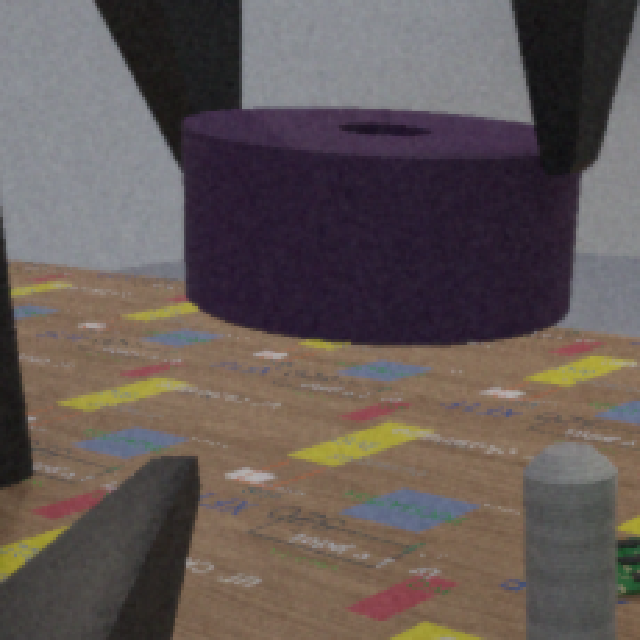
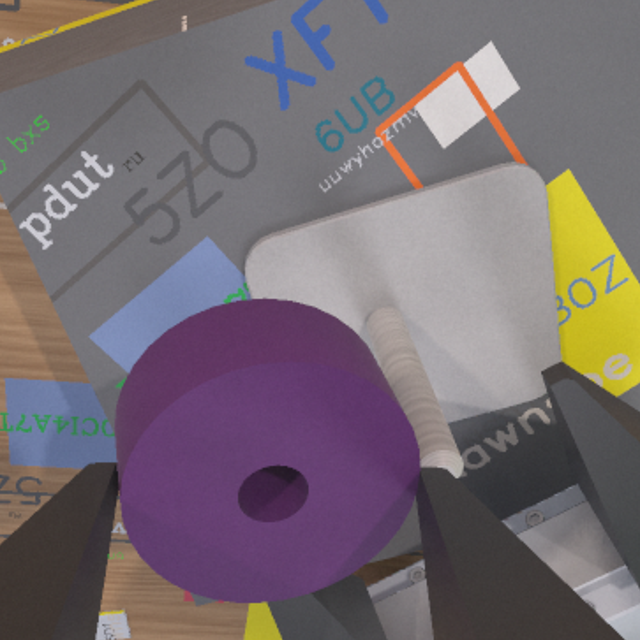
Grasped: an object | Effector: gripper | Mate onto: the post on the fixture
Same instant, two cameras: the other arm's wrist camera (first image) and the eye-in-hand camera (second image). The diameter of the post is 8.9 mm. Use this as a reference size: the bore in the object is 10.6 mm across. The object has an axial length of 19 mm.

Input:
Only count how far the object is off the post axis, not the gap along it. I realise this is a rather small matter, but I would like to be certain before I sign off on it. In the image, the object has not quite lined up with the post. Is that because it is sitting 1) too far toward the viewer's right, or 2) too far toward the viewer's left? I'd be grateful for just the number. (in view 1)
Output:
2
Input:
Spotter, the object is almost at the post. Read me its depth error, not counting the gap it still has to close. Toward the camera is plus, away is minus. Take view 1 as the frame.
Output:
-35.8 mm
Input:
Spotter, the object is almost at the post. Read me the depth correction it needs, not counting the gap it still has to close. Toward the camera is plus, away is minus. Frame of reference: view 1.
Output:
+35.8 mm
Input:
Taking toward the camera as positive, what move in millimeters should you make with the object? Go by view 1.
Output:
35.8 mm
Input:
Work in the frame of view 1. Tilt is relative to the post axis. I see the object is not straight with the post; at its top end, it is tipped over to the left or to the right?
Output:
It is tipped to the right.
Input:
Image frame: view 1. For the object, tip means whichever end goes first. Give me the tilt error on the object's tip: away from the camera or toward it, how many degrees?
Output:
Away from the camera, 3°
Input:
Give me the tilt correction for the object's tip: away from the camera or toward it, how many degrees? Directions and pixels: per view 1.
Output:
Toward the camera, 3°
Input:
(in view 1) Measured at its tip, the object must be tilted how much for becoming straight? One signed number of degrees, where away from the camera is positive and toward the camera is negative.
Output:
-3°
